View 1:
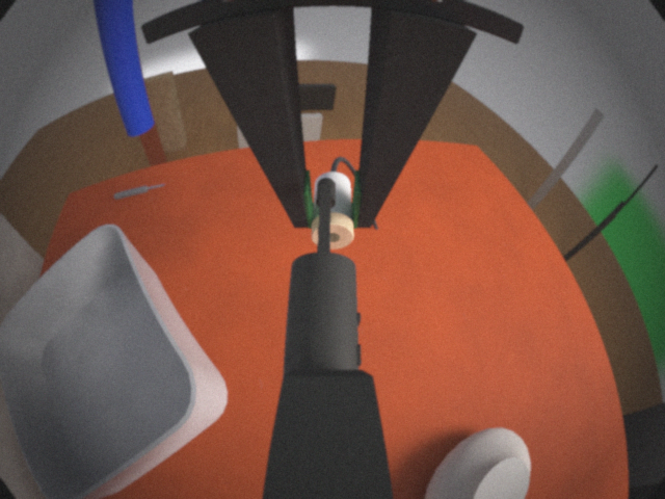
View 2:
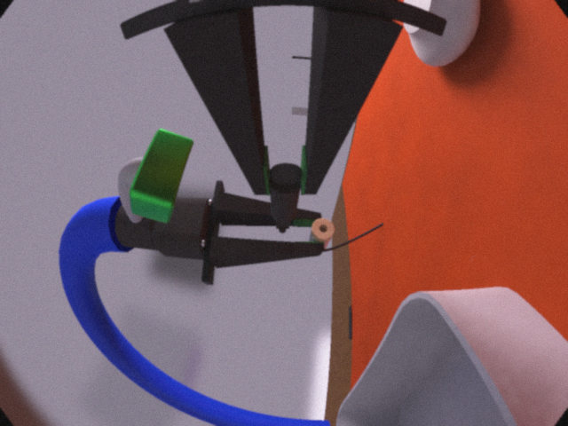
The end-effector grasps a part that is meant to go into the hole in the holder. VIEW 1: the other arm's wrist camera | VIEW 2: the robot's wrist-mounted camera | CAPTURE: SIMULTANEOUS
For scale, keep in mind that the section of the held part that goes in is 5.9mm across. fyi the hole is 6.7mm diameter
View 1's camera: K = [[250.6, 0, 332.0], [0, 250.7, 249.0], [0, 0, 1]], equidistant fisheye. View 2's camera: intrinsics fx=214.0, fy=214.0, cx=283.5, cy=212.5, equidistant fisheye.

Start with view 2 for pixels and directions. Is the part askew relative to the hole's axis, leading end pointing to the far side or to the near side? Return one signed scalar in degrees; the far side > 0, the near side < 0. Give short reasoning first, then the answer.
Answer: Leading end at (282, 229)
50 mm back along its center line: (284, 194)
If it were straight, that would be at (280, 193)
The difference has a component of 0.0 px to the near side
At about 1.54 px/mm, that's 0.0 / 1.54 = 0.0 mm
Its tail end leans asin(0.0 / 50) = 0° that way
=> 0

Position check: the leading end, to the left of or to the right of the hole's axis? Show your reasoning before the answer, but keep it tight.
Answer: Leading end at (282, 229), hole at (323, 228)
Gap along the axis ≈ 2.6 mm
Pushed straight in, it lands at (282, 231)
Its miss has a component of 39.9 px left
Scale that way ≈ 1.29 px/mm
Offset = 39.9 / 1.29 = 30.9 mm
=> Left

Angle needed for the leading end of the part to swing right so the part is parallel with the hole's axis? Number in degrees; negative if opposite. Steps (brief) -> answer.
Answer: Leading end at (282, 229)
50 mm back along its center line: (284, 194)
If it were straight, that would be at (280, 193)
The difference has a component of 3.9 px right
At about 1.8 px/mm, that's 3.9 / 1.8 = 2.2 mm
Its tail end leans asin(2.2 / 50) = 3° that way, so its leading end points left
=> 3

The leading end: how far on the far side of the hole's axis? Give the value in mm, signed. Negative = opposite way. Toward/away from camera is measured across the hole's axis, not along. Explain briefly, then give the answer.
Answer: View 2: leading end at (282, 229), hole at (323, 228)
View 1: leading end at (326, 184), hole at (332, 237)
Let g be the gap along the axis, d the offset away from view 2's camera, and s the offset to the right in view 2
s ≈ -30.8 mm
In view 2 it looks -12.1 mm out along the axis: 0.43 g + 0.88 d + 0.19 s = -12.1
In view 1 it looks -17.1 mm out along the axis: 0.8 g + 0.12 d + 0.59 s = -17.1
Solving: g = 2.6 mm, d = -8.4 mm
=> -8.4
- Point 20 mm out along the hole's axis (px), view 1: (332, 280)
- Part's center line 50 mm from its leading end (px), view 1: (321, 349)
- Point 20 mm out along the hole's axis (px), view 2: (327, 216)
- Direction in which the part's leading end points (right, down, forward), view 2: [-0.03, 0.46, 0.89]
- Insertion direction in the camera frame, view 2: [0.01, 0.47, 0.88]
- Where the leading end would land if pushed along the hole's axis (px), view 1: (326, 178)
